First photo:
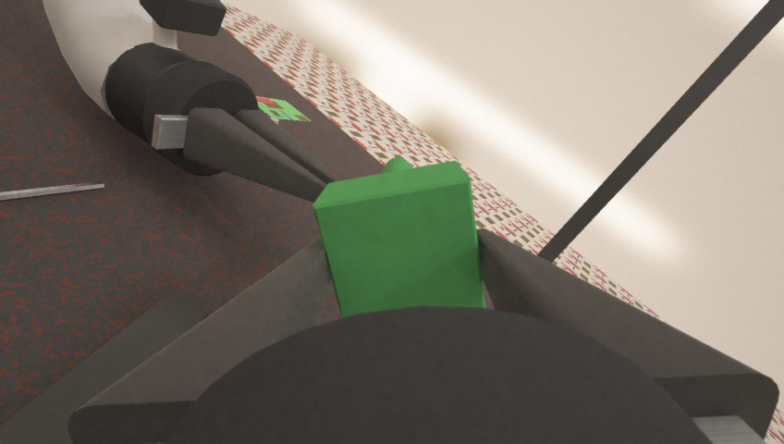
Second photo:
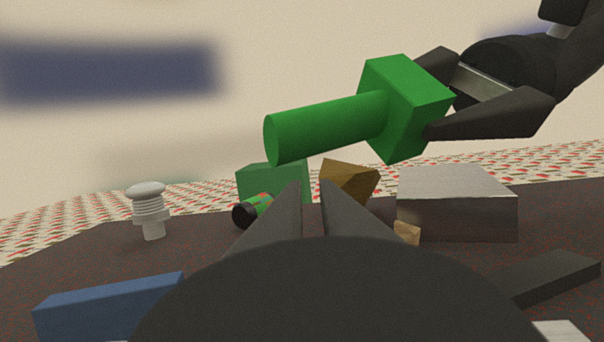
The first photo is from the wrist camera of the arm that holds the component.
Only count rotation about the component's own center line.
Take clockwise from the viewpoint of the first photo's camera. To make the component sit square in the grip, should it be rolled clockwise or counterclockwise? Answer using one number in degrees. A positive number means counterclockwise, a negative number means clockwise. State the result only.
-7

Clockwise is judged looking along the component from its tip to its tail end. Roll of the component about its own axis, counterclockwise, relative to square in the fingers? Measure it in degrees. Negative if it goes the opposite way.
-7
